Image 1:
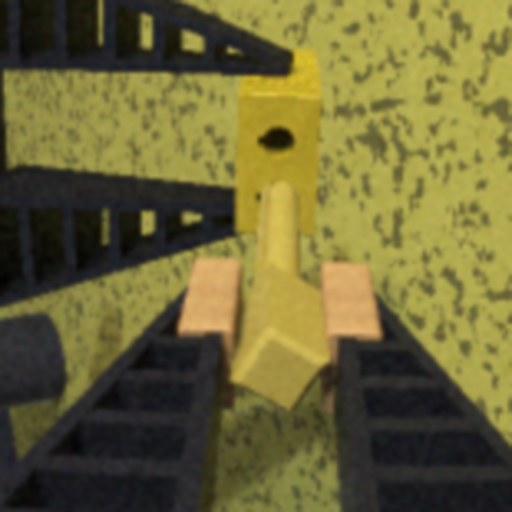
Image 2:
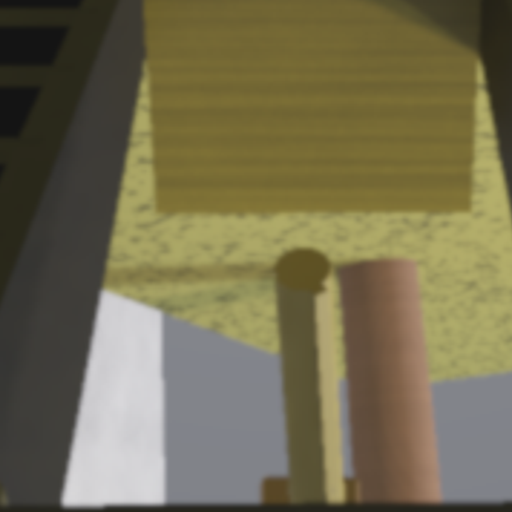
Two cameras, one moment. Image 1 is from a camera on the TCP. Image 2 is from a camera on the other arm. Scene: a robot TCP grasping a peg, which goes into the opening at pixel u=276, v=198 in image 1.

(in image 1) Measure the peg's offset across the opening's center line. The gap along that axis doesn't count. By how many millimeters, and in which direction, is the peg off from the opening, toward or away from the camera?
7 mm toward the camera
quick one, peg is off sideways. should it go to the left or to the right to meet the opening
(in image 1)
to the left
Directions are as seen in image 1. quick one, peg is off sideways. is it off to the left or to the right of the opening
to the right
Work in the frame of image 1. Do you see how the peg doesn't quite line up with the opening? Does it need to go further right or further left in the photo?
It needs to go further left.
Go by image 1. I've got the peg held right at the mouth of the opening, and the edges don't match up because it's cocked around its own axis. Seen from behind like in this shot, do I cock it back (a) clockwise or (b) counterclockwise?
b
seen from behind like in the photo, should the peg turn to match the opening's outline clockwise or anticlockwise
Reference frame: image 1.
anticlockwise
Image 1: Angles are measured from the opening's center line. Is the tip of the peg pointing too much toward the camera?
No
